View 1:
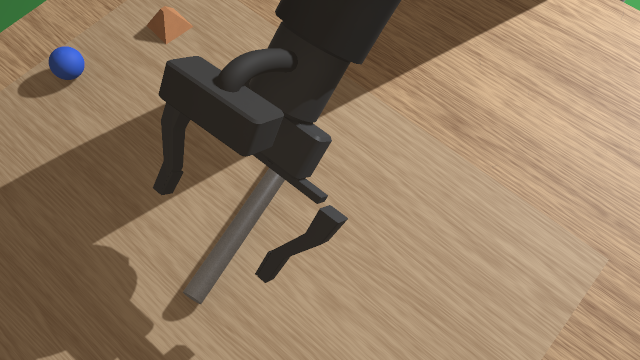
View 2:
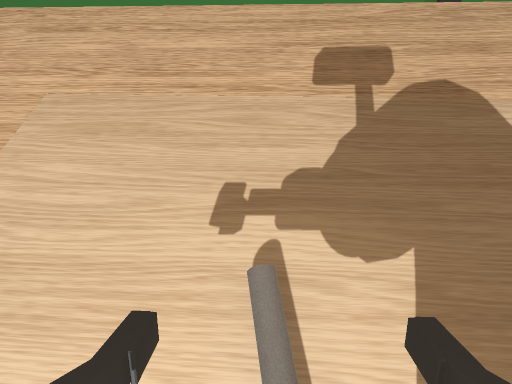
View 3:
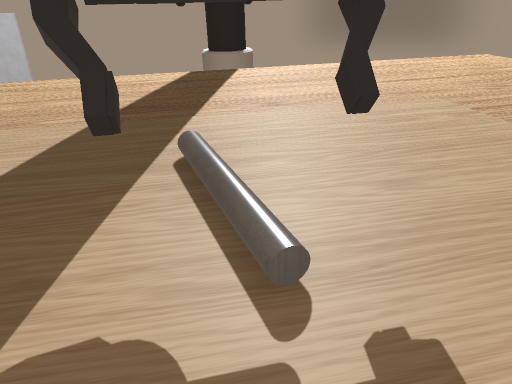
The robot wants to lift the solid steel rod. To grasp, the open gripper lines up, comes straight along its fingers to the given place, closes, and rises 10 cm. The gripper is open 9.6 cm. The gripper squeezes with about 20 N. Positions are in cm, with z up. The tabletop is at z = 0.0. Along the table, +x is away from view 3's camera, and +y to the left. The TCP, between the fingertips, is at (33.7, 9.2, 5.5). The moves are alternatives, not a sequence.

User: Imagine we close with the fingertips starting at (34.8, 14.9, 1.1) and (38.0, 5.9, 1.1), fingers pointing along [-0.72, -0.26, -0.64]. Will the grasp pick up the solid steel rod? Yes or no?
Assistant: Yes

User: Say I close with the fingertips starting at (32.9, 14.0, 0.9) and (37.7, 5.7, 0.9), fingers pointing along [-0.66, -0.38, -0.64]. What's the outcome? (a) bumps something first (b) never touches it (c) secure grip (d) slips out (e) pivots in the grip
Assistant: c

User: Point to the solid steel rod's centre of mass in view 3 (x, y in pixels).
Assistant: (224, 185)

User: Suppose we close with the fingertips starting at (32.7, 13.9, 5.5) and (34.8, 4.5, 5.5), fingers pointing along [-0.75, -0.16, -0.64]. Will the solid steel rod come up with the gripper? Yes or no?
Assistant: No

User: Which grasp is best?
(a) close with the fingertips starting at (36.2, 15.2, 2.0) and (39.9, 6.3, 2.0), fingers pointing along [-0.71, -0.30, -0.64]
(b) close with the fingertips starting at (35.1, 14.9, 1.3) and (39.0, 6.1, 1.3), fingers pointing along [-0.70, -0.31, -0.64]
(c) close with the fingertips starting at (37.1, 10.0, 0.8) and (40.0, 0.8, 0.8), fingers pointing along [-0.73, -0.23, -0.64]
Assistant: (b)

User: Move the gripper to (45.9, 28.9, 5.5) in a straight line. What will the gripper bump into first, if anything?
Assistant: Nothing
